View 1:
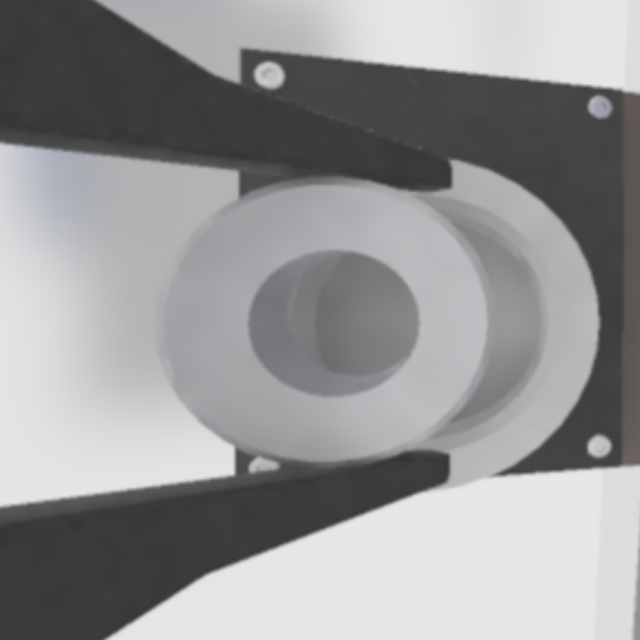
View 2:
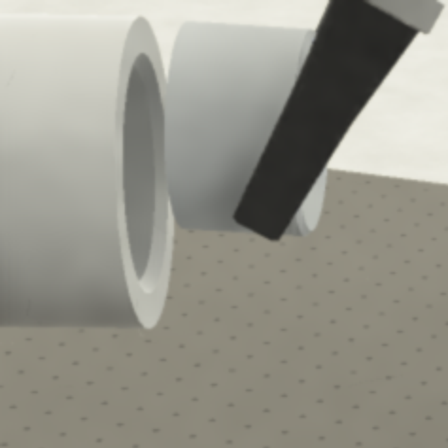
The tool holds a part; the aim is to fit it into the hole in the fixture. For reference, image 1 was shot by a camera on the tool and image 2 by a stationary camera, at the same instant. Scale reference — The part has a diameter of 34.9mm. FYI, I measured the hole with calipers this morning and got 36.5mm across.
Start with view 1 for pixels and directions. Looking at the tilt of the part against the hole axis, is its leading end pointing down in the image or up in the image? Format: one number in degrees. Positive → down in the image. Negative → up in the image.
-3
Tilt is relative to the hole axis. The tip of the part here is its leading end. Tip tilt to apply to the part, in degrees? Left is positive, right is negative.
-2°
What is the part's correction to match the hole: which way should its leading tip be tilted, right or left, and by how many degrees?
Right, 2 degrees
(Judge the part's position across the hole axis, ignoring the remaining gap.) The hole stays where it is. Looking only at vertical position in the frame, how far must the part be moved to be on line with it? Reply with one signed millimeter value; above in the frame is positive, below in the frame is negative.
-1.4 mm
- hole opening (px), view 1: (425,323)
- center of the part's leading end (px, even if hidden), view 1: (358,314)
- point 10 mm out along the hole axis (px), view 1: (420,324)
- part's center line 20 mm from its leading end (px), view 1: (339,322)
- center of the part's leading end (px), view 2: (186,125)
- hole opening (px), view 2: (146,173)
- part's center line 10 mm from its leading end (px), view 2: (246,129)
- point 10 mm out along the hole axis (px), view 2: (206,174)
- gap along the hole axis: 7.1 mm
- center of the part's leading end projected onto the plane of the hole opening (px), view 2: (143,124)
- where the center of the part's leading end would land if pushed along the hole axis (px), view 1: (365,314)
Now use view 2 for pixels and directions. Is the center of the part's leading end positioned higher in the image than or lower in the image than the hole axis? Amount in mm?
higher, 8.2 mm
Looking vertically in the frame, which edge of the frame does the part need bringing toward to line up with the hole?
The bottom edge
